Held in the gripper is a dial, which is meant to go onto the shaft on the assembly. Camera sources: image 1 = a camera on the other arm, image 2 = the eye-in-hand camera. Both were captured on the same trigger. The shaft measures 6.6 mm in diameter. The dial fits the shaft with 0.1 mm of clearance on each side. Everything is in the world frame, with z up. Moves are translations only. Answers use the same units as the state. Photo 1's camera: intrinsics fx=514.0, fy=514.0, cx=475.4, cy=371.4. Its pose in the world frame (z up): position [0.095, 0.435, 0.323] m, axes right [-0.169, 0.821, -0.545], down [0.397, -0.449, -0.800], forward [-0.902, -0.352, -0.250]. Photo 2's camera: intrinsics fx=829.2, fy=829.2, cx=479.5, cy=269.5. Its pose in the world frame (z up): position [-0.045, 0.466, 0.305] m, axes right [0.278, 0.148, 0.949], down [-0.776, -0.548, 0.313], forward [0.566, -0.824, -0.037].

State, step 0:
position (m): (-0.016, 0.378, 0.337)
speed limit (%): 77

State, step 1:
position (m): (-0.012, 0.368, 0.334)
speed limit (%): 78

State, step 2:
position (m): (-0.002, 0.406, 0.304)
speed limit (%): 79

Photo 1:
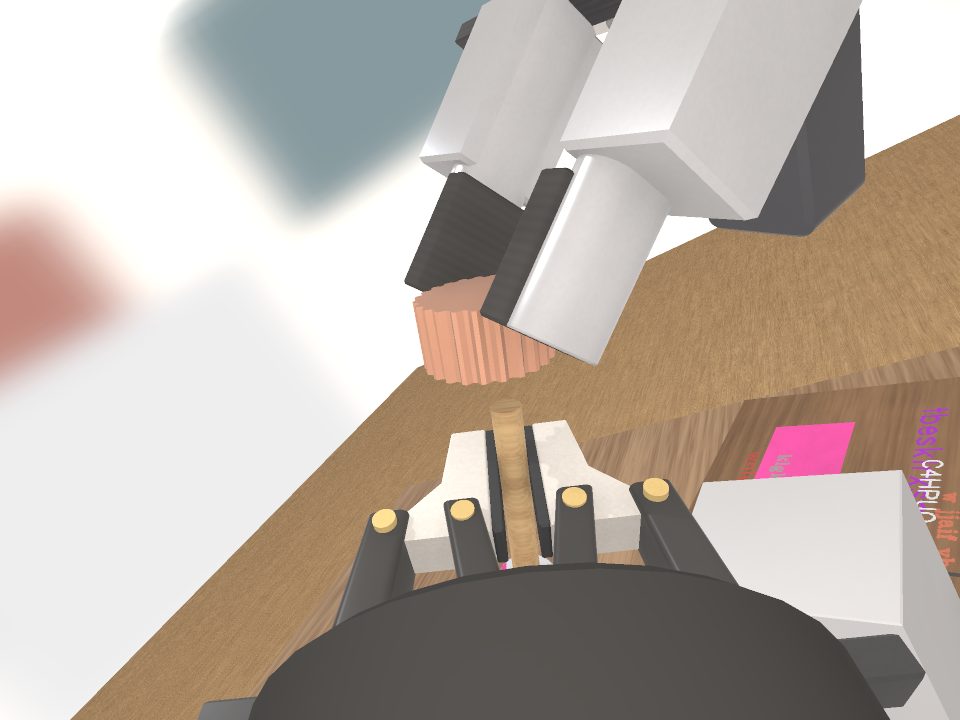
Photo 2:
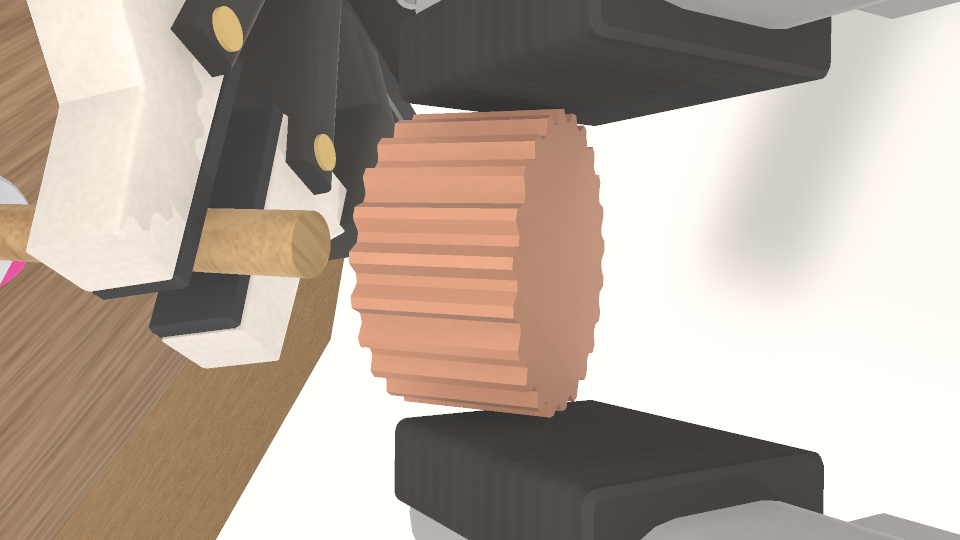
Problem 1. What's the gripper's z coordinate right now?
0.304
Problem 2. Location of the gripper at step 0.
(-0.016, 0.378, 0.337)
